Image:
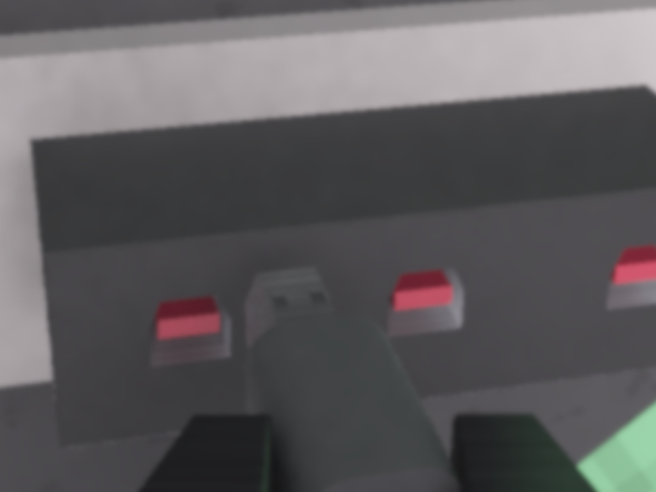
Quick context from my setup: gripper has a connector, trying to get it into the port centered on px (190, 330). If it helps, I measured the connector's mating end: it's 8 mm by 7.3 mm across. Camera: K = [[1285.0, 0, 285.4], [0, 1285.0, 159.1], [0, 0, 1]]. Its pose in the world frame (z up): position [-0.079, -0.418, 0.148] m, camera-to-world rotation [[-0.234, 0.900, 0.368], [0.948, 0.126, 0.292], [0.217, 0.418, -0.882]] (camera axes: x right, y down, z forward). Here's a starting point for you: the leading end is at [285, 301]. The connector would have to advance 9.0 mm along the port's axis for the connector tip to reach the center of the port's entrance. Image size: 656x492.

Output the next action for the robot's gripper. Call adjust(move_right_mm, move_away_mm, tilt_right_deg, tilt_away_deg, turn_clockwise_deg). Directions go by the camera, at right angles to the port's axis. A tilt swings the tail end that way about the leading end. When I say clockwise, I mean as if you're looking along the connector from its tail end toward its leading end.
adjust(-9.9, 5.4, 0, 0, 0)

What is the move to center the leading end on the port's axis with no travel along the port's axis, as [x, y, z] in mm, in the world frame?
[9.5, -6.0, 0.0]

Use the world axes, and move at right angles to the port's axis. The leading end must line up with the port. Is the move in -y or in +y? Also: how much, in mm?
-y, 6.0 mm

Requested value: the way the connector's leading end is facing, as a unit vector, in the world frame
[0.00, 0.00, -1.00]

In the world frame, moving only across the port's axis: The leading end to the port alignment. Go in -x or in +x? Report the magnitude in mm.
+x, 9.5 mm
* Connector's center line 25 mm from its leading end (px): [354, 464]
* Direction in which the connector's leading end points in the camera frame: [-0.22, -0.42, 0.88]
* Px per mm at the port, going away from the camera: 8.1
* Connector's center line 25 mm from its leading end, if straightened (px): [354, 465]
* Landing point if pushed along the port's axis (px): [266, 256]
